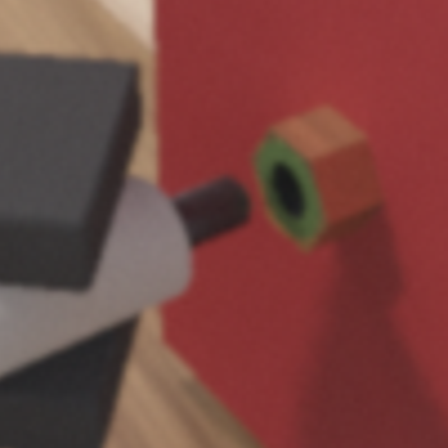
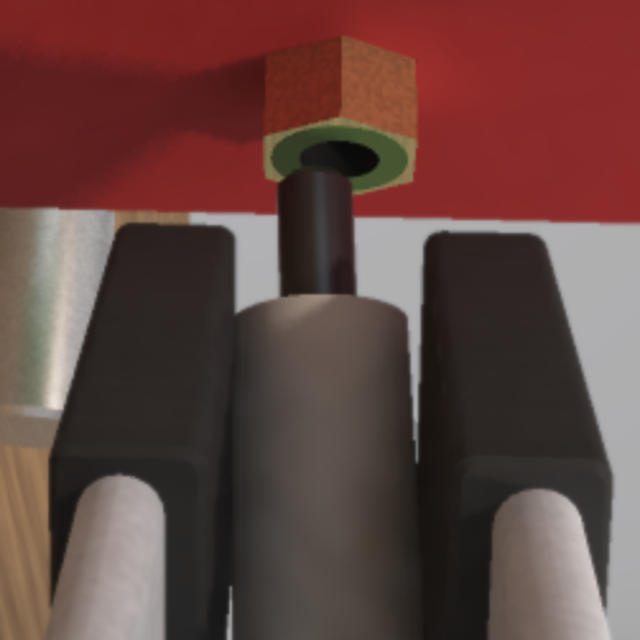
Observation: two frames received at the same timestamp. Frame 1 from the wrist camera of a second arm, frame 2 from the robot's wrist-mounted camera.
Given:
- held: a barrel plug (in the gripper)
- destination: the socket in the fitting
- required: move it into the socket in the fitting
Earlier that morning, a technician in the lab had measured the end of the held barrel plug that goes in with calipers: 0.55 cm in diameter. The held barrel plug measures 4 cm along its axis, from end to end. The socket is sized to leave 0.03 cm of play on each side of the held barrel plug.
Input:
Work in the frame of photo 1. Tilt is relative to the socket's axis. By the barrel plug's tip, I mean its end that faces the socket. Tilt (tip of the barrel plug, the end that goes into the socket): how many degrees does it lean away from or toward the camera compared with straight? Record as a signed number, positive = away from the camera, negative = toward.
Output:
6°

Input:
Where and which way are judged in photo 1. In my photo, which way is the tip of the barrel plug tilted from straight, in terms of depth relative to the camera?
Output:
Away from the camera

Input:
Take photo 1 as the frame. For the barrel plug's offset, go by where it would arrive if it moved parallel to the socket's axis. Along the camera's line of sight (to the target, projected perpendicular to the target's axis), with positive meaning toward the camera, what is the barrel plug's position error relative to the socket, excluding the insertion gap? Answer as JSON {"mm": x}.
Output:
{"mm": -3.9}

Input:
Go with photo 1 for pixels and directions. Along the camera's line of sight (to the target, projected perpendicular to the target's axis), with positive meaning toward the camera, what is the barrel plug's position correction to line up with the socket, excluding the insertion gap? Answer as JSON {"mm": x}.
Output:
{"mm": 3.9}

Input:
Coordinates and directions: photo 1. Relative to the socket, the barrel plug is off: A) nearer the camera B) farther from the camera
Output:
B

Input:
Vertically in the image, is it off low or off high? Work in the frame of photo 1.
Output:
High
